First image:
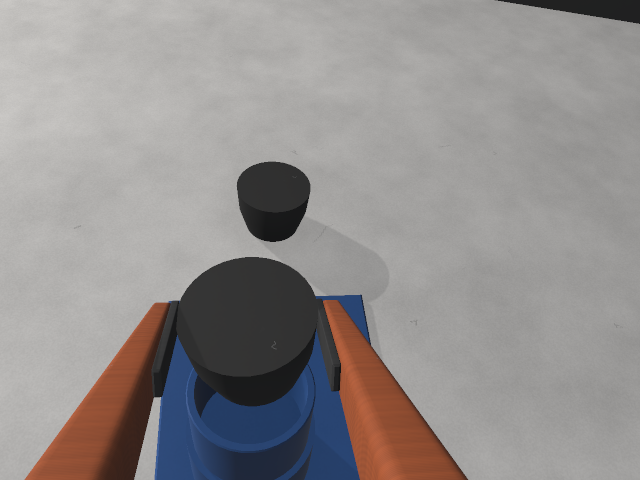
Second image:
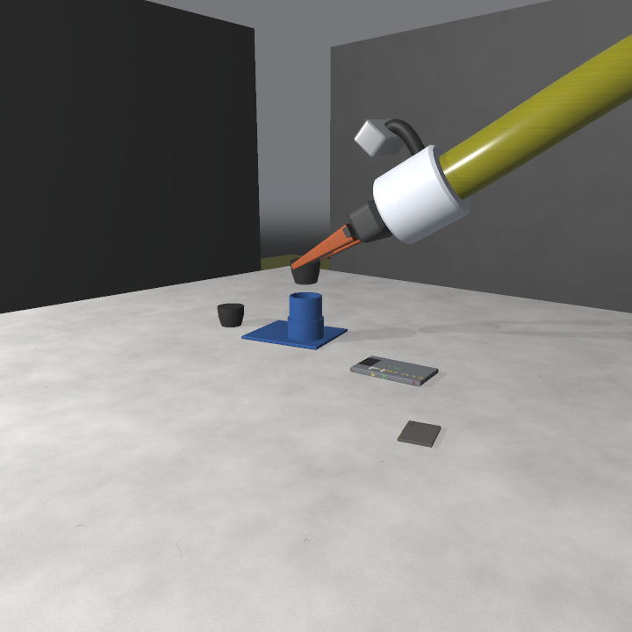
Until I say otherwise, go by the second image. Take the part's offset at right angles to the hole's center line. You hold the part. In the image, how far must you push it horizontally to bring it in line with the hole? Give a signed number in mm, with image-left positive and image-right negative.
+0.6 mm
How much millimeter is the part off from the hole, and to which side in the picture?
0.6 mm to the right
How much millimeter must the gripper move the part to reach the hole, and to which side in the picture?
0.6 mm to the left
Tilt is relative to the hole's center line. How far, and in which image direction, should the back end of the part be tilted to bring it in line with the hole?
2° to the right
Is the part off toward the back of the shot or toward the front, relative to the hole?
Toward the back
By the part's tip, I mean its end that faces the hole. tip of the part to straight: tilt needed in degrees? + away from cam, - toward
-5°
